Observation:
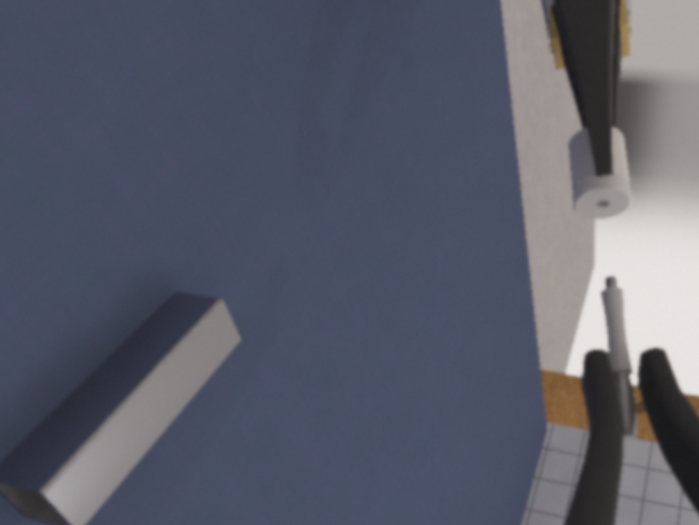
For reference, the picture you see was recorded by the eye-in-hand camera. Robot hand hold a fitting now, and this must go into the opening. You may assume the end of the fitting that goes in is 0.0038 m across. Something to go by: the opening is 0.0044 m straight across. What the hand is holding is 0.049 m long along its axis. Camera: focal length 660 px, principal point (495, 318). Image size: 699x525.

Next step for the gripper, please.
It's lined up and straight, so guide it straight in.
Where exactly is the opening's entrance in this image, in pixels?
(602, 204)
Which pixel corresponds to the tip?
(610, 278)
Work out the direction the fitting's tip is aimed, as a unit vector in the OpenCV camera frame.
[-0.03, -0.92, 0.40]
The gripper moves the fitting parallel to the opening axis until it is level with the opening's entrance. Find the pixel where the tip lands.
(602, 204)
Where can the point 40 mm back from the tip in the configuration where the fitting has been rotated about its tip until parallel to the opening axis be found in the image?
(624, 406)
